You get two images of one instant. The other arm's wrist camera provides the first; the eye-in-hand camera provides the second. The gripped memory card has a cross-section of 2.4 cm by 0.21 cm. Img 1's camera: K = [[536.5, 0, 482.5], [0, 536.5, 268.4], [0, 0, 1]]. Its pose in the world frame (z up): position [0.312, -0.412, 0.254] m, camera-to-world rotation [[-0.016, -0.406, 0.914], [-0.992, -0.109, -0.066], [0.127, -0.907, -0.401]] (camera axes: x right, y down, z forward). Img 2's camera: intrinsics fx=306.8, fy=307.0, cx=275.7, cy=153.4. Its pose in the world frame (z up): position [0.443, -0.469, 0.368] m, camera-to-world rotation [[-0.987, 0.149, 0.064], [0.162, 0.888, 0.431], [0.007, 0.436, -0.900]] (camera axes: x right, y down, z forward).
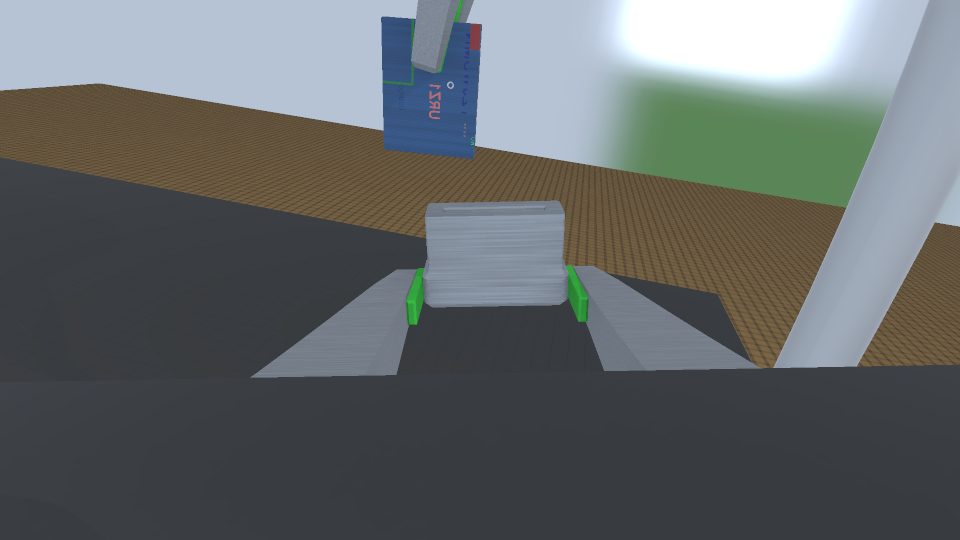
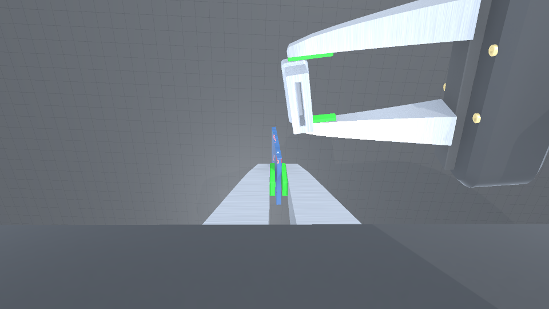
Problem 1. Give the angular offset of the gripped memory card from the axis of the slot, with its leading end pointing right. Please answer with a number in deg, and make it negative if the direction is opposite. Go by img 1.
-5

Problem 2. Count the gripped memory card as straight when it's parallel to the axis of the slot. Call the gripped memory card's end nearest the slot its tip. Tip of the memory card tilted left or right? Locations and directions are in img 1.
Left

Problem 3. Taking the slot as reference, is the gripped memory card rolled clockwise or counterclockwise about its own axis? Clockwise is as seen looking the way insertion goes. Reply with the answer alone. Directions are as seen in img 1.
clockwise

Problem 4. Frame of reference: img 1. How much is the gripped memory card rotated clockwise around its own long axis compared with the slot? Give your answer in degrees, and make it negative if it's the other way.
+9

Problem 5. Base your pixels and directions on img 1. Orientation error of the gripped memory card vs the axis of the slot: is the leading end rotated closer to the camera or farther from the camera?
farther

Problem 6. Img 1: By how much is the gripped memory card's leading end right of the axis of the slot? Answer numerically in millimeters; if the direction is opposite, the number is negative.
-16.0

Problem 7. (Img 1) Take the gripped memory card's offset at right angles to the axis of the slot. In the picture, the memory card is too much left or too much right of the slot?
Too much left

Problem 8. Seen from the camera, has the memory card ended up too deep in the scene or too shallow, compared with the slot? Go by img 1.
Too deep

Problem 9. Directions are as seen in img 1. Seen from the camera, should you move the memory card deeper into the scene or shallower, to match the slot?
Shallower
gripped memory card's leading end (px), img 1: (429, 153)
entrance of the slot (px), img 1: (494, 208)
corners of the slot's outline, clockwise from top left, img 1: (444, 207), (544, 205), (545, 209), (443, 211)
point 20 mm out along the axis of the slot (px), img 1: (493, 124)
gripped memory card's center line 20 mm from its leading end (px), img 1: (430, 73)
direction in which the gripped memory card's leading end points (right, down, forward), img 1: [-0.06, 0.88, 0.46]
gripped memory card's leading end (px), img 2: (273, 147)
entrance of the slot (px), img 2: (300, 105)
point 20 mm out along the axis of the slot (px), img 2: (304, 124)
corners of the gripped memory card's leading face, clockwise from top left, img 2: (271, 126), (275, 126), (275, 167), (271, 167)
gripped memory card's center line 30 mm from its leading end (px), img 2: (278, 180)
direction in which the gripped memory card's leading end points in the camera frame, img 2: [-0.08, -0.48, 0.87]
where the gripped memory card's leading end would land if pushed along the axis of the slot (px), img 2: (273, 137)
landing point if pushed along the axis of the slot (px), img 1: (431, 190)
